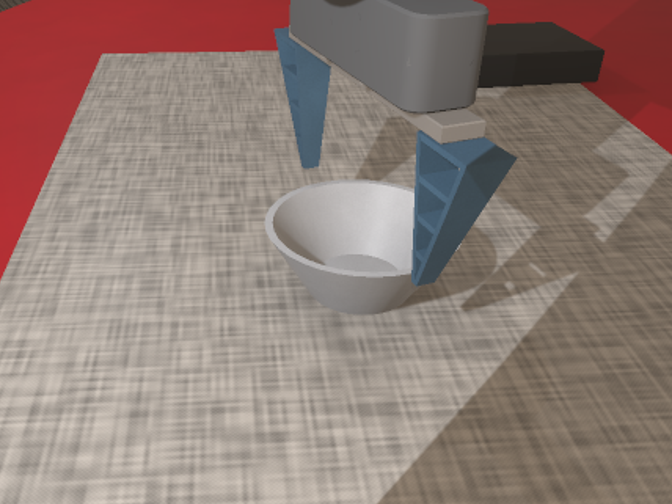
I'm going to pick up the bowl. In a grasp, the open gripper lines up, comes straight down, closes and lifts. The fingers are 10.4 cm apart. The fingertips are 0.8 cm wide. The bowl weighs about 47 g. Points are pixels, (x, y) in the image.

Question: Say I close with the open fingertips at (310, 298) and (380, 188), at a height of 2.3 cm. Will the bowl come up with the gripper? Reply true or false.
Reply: true
